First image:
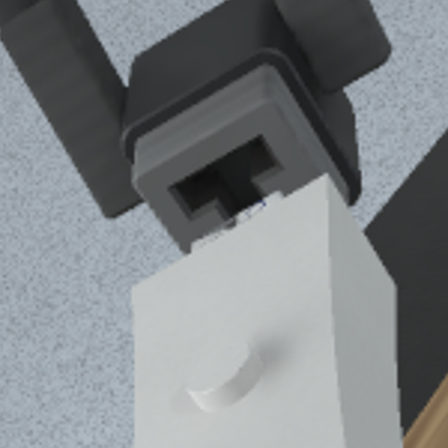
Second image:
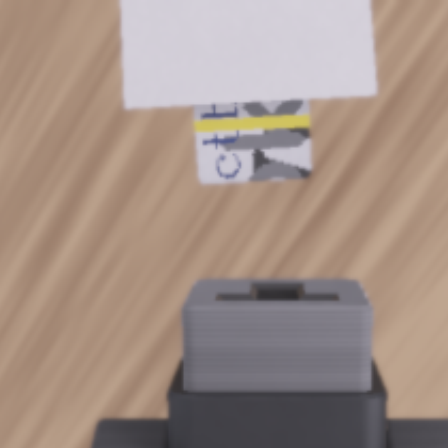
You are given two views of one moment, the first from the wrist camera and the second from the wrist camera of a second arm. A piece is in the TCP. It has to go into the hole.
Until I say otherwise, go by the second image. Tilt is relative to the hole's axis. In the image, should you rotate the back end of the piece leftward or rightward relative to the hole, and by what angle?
Rightward, 3°
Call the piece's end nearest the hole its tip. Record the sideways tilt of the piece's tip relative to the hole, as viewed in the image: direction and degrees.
Right, 3°
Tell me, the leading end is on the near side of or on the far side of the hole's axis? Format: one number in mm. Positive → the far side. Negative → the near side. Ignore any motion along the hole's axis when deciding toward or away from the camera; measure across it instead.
0.5
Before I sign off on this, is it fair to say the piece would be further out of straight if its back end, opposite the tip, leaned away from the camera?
No
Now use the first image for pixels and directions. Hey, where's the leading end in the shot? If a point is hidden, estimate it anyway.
(262, 254)
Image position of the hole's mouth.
(242, 205)
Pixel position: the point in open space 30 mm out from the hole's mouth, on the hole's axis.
(242, 386)
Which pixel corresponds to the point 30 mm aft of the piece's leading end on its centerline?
(267, 429)
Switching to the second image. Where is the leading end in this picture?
(256, 174)
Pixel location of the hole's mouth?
(277, 291)
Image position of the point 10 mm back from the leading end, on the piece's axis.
(249, 50)
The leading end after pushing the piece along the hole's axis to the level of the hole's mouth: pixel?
(256, 290)
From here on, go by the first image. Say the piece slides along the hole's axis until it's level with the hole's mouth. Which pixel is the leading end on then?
(261, 199)
